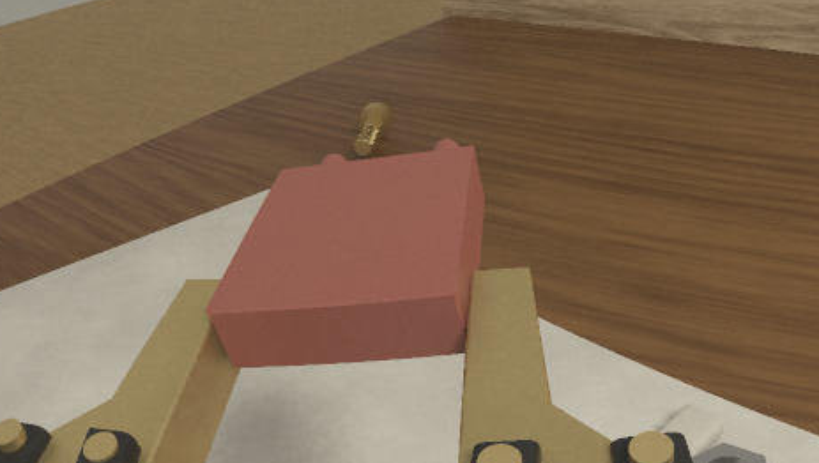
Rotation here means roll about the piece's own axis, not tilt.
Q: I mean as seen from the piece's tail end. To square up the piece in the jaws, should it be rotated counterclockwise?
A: no
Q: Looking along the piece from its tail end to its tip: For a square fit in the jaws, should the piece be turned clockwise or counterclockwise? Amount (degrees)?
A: 4 degrees clockwise
